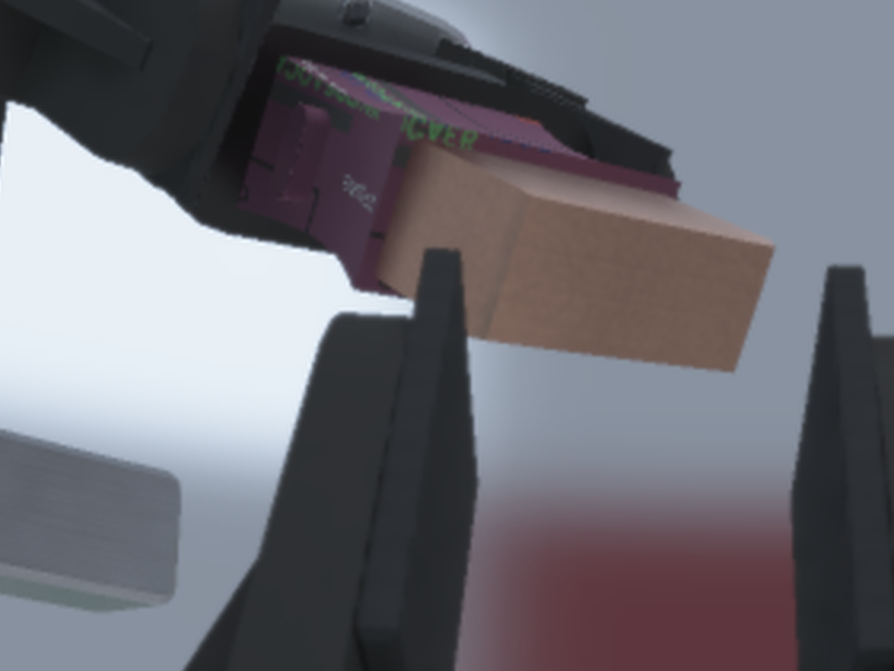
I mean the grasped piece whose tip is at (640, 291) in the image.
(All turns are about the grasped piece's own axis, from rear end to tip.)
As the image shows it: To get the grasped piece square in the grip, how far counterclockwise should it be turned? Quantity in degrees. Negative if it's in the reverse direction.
-6
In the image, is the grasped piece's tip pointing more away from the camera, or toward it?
toward
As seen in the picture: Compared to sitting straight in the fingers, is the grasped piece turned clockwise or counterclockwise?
counterclockwise
